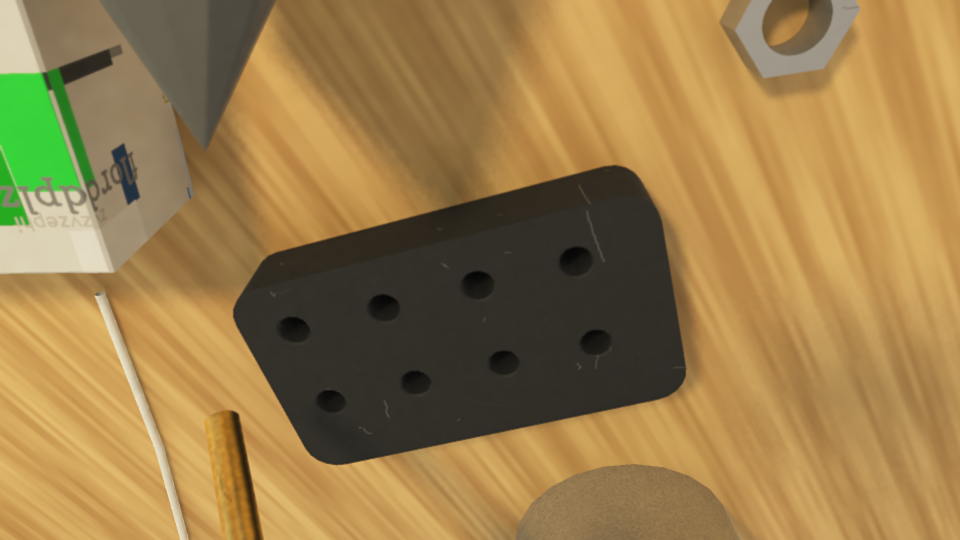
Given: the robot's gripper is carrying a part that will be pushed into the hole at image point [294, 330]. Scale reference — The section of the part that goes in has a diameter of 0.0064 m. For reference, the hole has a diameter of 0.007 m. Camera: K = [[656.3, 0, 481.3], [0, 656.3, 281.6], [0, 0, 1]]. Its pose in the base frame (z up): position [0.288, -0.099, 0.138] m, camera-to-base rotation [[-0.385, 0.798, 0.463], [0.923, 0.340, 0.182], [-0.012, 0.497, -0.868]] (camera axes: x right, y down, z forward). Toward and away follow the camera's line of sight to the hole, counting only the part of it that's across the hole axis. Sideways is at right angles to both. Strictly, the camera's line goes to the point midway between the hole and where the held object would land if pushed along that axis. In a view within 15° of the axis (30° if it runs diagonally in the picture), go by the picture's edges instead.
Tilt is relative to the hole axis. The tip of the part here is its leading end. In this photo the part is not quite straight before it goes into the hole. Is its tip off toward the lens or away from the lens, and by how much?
Toward the lens, 5°

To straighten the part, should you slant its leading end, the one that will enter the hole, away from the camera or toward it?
away

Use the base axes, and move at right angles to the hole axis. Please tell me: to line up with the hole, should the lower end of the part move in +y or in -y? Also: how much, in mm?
+y, 6 mm

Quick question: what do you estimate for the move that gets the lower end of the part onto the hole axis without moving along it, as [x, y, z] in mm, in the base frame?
[-7.2, 5.9, 0.0]

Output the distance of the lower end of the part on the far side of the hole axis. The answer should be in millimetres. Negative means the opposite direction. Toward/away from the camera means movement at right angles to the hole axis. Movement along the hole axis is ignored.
+8

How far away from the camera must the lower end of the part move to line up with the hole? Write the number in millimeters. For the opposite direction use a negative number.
-8

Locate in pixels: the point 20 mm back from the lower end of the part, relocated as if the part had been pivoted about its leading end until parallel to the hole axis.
[179, 501]

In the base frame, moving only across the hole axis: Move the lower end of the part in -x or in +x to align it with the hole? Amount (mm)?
-x, 7 mm

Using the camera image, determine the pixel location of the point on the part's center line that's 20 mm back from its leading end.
[238, 514]

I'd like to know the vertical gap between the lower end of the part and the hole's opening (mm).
24 mm

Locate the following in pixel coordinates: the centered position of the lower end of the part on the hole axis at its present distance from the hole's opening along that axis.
[260, 403]

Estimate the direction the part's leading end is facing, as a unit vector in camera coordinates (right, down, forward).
[-0.39, -0.70, 0.61]

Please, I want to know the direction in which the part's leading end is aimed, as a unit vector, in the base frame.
[-0.13, -0.48, -0.87]

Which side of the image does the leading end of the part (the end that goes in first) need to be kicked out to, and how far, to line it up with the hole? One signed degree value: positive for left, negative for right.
-30°

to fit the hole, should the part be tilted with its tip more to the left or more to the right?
right

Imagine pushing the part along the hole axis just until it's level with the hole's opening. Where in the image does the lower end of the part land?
[260, 346]

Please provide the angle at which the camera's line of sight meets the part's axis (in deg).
56°

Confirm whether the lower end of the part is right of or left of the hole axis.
left

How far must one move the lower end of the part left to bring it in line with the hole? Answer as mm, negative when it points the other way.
-5

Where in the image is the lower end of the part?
[222, 420]

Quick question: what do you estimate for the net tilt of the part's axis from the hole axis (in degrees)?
30°
